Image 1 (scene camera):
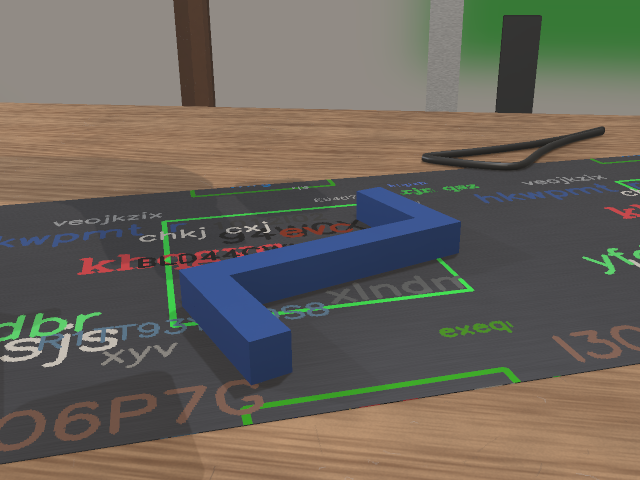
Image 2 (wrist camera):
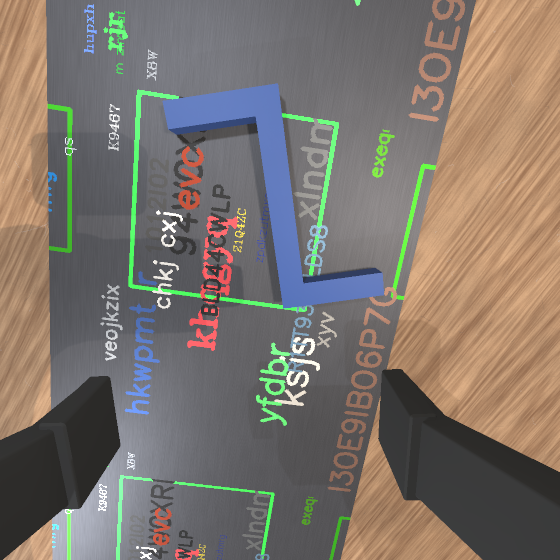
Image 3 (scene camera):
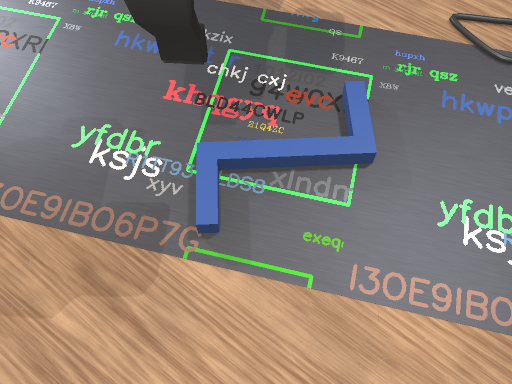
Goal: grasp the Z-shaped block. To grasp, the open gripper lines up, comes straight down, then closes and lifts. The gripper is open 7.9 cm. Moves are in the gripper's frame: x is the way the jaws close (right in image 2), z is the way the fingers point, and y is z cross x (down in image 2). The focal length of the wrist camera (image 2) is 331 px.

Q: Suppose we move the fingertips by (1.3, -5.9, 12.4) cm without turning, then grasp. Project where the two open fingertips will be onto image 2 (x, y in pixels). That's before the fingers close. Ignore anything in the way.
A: (217, 204) and (344, 201)

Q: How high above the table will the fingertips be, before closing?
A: 2.5 cm

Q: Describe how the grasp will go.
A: The fingers miss it, and close on air.
